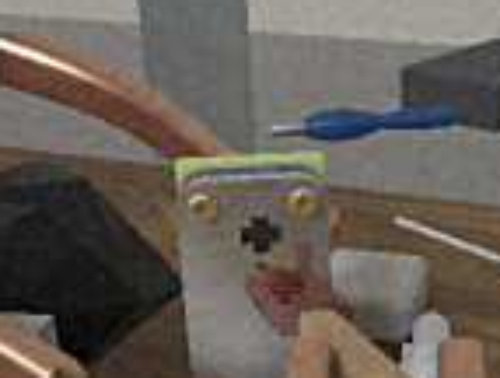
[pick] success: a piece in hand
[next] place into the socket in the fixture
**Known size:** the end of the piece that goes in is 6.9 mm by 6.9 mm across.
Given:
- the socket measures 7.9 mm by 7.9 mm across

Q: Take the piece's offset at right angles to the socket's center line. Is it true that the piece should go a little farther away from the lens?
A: No

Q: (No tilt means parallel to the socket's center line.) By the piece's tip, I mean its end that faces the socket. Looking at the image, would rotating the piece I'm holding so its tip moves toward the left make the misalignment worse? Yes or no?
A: Yes

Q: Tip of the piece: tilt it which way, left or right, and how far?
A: 16.9° to the right
